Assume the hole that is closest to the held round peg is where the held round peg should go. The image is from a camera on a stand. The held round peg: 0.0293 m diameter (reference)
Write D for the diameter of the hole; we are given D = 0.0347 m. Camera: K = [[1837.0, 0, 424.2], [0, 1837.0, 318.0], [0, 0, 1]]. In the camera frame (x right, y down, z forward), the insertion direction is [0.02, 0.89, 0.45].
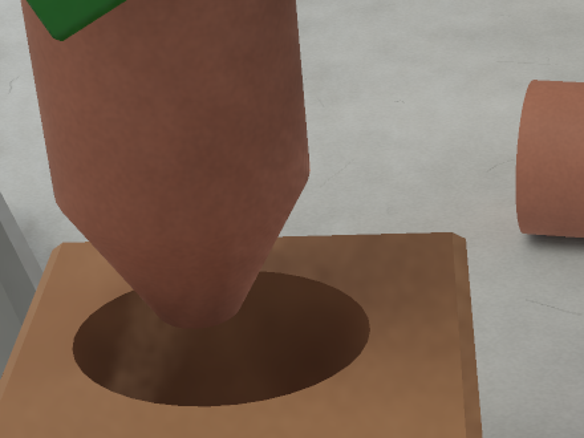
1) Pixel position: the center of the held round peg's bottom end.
[199, 305]
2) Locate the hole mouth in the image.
[222, 333]
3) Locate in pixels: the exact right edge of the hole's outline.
[368, 321]
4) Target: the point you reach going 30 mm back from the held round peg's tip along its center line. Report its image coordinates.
[170, 77]
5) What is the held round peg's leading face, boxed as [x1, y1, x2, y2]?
[156, 283, 241, 328]
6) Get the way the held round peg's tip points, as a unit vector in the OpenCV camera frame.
[0.04, 0.84, 0.54]
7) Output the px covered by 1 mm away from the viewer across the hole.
3.9
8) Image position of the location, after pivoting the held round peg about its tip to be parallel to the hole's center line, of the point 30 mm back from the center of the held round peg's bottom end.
[178, 66]
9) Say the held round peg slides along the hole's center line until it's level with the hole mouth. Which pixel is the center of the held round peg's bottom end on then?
[199, 310]
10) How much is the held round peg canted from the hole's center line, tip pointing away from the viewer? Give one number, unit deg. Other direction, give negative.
6
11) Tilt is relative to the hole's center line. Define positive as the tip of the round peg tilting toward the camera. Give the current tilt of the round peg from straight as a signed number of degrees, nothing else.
-6
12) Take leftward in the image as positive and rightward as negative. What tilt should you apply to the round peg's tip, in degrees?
2°
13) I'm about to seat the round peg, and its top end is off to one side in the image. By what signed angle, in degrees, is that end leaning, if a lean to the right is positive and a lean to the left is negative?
-2°
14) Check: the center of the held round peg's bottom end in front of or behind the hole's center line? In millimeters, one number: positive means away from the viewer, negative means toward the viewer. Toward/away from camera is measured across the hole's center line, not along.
6.6
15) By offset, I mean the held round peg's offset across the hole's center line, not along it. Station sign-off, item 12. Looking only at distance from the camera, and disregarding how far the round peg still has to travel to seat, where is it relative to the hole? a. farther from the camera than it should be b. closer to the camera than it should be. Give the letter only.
a
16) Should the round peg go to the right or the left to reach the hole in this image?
The right
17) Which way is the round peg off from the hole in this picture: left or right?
left
